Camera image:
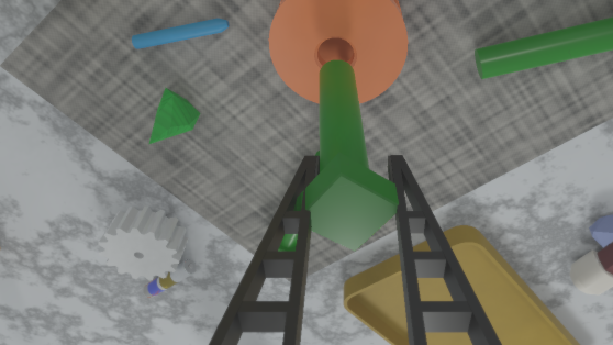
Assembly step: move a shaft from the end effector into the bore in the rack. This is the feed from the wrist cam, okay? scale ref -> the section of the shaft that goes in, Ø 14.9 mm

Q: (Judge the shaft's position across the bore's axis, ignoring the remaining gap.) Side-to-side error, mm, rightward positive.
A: 1 mm
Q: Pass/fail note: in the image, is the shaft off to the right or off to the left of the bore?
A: Off to the right
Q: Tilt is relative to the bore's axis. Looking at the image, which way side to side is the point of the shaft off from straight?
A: Left
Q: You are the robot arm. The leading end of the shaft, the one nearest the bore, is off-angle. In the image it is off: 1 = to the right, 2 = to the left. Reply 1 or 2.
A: 2
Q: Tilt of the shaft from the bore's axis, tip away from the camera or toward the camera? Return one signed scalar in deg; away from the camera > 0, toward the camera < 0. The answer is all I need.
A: 0.4
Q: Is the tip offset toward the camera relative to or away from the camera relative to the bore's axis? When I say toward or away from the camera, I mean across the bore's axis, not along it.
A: away
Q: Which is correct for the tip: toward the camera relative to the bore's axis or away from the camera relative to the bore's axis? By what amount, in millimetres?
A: away, 4 mm
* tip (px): [336, 75]
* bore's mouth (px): [335, 56]
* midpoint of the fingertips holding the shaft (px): [353, 161]
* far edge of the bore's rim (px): [334, 72]
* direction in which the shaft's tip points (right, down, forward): [-0.06, -0.53, 0.84]
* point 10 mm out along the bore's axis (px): [334, 66]
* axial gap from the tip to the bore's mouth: 11 mm
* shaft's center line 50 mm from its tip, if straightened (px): [332, 150]
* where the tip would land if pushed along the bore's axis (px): [337, 63]
